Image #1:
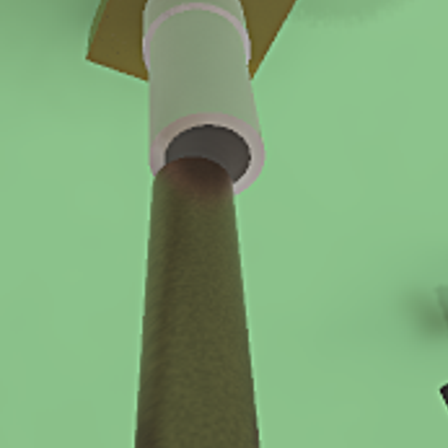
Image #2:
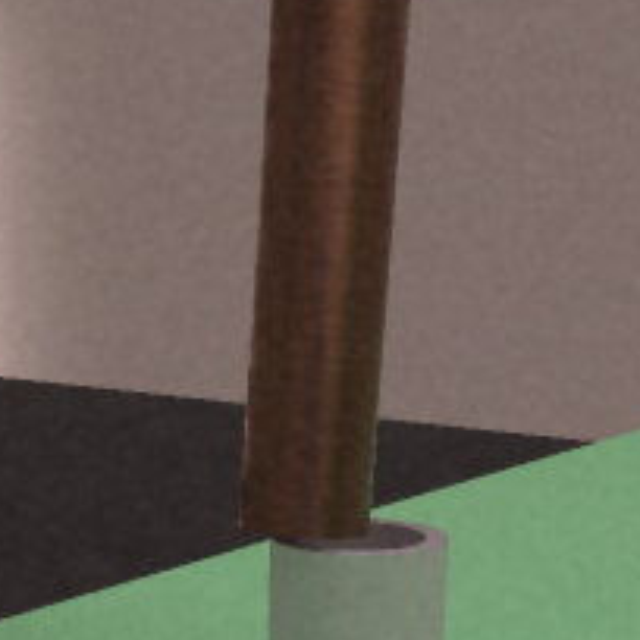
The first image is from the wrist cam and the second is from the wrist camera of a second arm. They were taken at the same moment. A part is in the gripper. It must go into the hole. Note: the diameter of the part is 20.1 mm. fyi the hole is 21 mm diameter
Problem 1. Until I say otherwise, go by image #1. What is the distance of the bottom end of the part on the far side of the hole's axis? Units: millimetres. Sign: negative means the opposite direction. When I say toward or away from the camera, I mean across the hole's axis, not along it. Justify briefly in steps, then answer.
Image #1: tip at (192, 190), hole at (207, 159)
Image #2: tip at (303, 529), hole at (359, 535)
Let g be the gap along the axis, d the offset away from image #1's camera, and s the offset to the right in image #1
s ≈ -4.2 mm
In image #1 it looks 7.2 mm out along the axis: 0.63 g + 0.77 d + 0.02 s = 7.2
In image #2 it looks 0.7 mm out along the axis: 0.98 g - 0.16 d - 0.14 s = 0.7
Solving: g = 1.5 mm, d = 8.3 mm
=> 8.3

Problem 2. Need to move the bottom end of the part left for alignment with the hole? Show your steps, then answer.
Tip at (192, 190), hole at (207, 159)
Gap along the axis ≈ 1.4 mm
Pushed straight in, it lands at (192, 186)
Its miss has a component of 17.3 px left
Scale that way ≈ 4.09 px/mm
Offset = 17.3 / 4.09 = 4.2 mm
=> No

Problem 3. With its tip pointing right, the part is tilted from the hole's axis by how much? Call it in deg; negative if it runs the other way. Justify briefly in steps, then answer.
Tip at (192, 190)
50 mm back along its center line: (195, 348)
If it were straight, that would be at (204, 364)
The difference has a component of 7.1 px left
At about 5.34 px/mm, that's 7.1 / 5.34 = 1.3 mm
Its tail end leans asin(1.3 / 50) = 1° that way, so its tip points right
=> 1

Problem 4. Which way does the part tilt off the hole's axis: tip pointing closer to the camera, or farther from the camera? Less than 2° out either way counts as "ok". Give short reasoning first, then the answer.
If it were straight, the part would be seen about 42° from end-on
It's seen about 36° from end-on
Its tail end leans 42 - 36 = 6° closer to the camera, so its tip points farther from the camera
=> Farther
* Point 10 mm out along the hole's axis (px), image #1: (210, 187)
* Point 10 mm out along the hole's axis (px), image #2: (361, 472)
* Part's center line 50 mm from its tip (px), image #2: (327, 192)
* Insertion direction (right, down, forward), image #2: [-0.01, 0.95, 0.31]
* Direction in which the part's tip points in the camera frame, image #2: [-0.06, 0.97, 0.23]
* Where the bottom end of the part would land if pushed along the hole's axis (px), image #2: (303, 538)

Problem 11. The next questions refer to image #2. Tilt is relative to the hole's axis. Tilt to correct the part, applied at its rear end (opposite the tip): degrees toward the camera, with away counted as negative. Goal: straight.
5°

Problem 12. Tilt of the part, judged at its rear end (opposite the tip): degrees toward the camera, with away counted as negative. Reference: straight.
-5°

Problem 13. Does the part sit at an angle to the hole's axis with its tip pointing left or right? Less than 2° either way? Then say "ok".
Left

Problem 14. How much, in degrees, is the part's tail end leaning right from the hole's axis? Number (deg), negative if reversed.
3

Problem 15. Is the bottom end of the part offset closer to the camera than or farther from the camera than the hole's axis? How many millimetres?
Closer, 3.3 mm
